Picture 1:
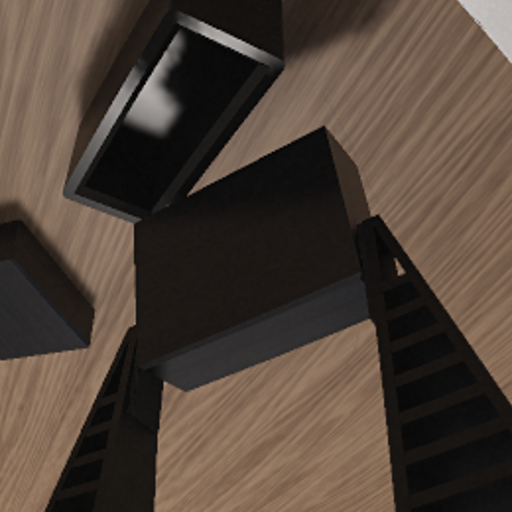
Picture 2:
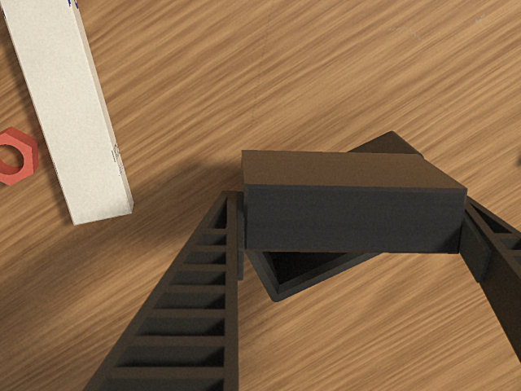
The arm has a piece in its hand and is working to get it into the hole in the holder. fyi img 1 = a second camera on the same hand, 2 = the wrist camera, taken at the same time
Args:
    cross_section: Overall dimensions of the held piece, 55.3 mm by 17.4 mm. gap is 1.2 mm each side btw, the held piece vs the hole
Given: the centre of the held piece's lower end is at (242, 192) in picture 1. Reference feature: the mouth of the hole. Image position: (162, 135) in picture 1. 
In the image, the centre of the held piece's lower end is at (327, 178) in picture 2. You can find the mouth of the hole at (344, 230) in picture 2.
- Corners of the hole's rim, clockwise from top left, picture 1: (179, 32), (258, 69), (150, 217), (83, 191)
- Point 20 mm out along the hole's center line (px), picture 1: (154, 195)
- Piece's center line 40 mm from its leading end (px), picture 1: (262, 332)
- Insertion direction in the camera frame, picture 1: [-0.02, -0.73, 0.68]
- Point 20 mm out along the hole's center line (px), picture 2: (361, 258)
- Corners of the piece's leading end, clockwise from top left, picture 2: (244, 152), (413, 156), (408, 203), (242, 200)
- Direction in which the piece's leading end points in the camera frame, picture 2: [-0.06, -0.28, 0.96]
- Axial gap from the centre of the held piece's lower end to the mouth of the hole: 6.5 mm
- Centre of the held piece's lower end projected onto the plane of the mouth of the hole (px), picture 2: (323, 171)
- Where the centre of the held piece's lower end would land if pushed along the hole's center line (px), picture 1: (242, 173)

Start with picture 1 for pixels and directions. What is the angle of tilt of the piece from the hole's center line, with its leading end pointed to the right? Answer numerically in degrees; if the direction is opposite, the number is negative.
-7

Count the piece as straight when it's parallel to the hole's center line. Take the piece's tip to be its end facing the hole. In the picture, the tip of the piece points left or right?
left

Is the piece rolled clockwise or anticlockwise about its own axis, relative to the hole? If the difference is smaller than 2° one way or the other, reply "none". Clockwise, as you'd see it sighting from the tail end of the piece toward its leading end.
Clockwise

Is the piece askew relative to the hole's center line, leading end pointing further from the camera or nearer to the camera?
Nearer

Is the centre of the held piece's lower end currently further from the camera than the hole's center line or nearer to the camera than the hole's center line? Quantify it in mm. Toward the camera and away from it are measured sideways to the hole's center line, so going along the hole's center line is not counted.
Further, 11.2 mm

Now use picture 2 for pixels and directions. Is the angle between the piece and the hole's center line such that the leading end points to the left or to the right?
Right

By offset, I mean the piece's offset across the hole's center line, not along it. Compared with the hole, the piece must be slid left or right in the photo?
Right

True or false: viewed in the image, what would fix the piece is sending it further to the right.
True
